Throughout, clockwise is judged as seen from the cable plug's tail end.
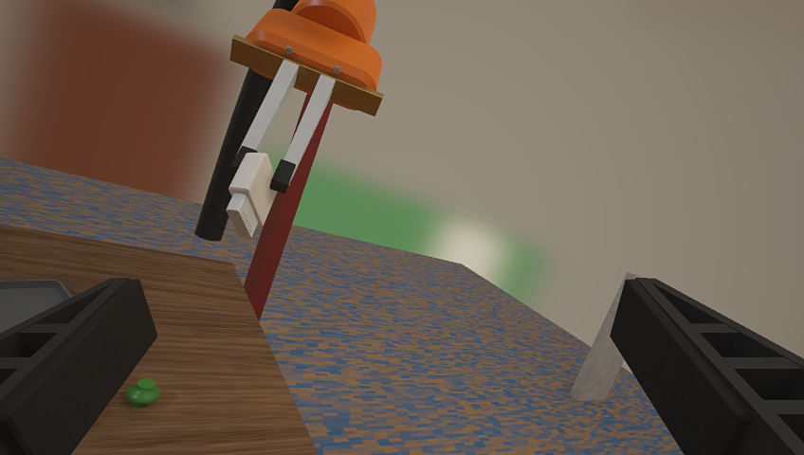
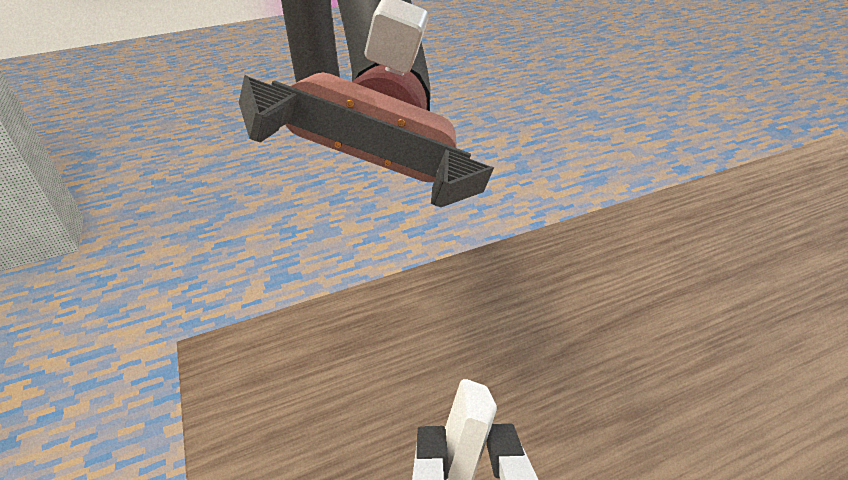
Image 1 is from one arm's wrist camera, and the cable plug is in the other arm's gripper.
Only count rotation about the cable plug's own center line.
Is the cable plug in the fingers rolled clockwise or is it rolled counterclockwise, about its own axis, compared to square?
clockwise
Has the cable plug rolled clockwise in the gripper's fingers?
yes
